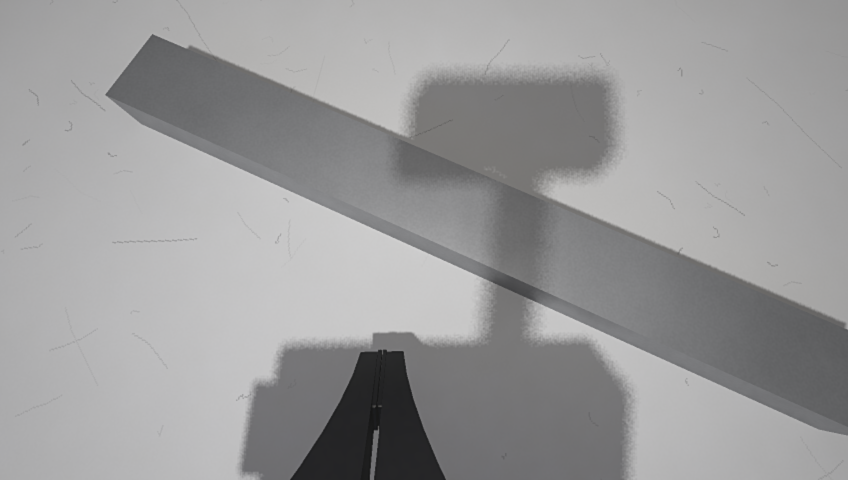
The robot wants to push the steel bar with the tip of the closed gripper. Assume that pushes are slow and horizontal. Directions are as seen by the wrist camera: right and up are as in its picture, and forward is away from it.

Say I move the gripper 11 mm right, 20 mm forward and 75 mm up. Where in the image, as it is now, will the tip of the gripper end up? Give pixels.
[420, 130]

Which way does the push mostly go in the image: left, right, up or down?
up

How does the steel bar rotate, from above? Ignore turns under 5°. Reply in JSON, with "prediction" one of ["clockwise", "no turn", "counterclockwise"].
{"prediction": "clockwise"}

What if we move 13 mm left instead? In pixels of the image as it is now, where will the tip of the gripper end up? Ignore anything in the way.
[340, 360]
